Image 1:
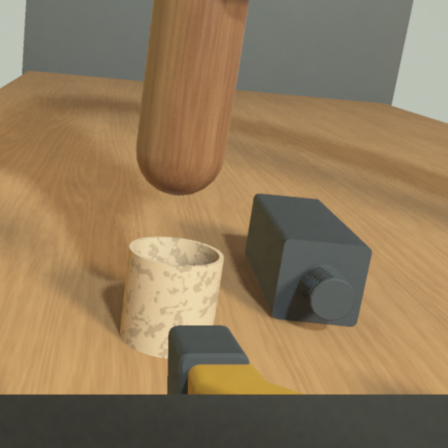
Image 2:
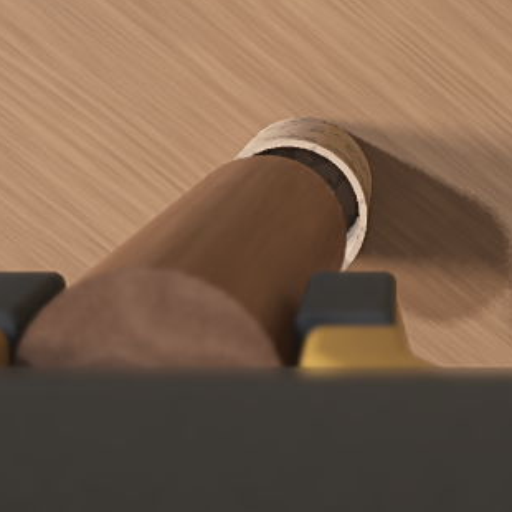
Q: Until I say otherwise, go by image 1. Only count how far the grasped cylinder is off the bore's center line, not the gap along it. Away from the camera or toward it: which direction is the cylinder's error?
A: Toward the camera.

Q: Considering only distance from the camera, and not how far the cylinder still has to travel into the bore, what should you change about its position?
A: Move it farther from the camera

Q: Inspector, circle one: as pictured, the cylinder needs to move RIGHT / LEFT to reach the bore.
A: Right

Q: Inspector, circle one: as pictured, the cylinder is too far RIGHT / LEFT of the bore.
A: Left

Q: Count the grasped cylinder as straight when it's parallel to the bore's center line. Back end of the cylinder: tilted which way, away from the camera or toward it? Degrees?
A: Toward the camera, 2°

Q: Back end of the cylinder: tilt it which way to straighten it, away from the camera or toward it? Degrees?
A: Away from the camera, 2°
